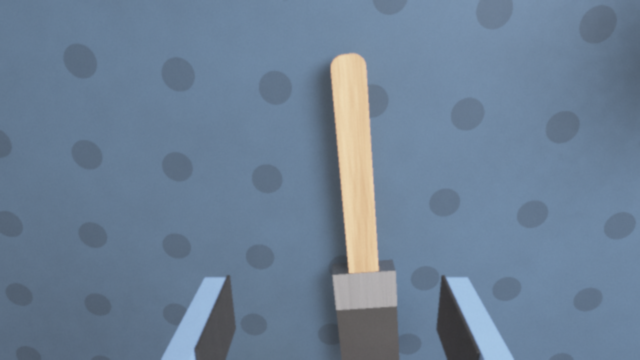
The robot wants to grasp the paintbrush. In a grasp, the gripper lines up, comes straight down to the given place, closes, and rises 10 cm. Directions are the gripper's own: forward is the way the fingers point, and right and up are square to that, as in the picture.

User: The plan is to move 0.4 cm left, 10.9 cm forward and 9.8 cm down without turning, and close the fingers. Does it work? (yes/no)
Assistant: no

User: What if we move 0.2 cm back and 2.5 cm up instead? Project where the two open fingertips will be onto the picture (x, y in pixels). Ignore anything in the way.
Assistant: (223, 236) and (447, 235)

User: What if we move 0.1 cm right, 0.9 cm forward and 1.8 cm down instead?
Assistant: (247, 328) and (432, 329)

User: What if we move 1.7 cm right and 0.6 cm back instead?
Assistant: (283, 314) and (500, 315)

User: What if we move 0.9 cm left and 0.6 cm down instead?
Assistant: (207, 318) and (407, 319)

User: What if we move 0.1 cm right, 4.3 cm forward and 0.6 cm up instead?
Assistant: (259, 225) and (416, 224)
